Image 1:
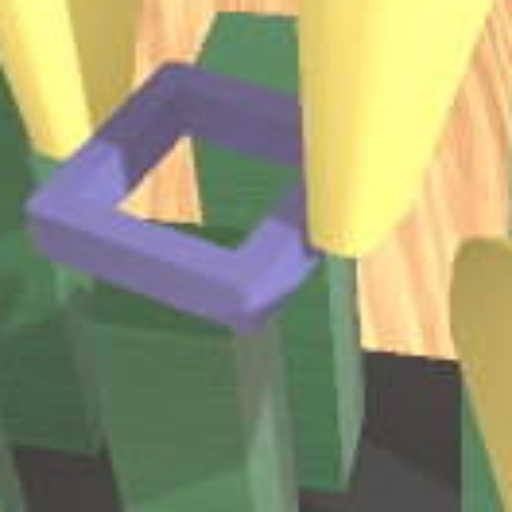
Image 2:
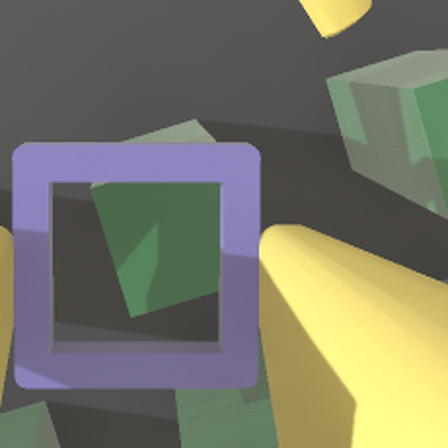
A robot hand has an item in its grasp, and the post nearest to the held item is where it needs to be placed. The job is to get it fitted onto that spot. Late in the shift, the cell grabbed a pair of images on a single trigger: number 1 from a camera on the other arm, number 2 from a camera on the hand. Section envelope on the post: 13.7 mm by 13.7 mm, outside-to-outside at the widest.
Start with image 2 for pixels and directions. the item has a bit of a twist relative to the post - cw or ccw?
cw
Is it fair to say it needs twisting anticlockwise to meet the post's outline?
Yes
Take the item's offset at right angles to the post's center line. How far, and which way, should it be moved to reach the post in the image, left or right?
4.0 mm right
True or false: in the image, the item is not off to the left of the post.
False
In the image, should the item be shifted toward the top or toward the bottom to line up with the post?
Toward the top
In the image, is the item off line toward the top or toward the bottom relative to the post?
Toward the bottom
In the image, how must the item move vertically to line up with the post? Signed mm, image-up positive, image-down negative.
+1.5 mm
